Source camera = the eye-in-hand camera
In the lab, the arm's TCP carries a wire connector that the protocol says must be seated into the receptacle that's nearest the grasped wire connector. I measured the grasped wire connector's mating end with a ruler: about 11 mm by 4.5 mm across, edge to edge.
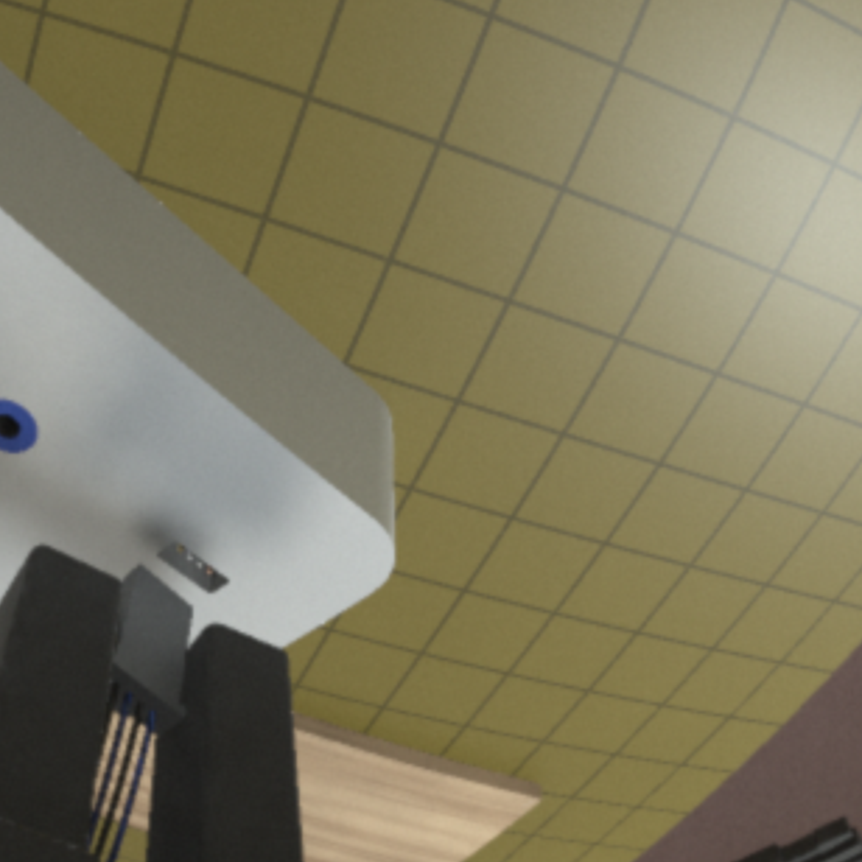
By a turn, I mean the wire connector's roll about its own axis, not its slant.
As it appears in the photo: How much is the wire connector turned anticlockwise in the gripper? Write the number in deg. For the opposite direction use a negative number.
-13.9
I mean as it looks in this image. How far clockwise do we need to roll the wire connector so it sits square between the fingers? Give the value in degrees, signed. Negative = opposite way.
-13.9
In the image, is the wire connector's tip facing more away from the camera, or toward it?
away
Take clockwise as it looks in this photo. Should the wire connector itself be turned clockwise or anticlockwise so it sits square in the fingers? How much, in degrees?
13.9° anticlockwise
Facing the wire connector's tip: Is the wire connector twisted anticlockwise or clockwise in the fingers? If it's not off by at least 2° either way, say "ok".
anticlockwise
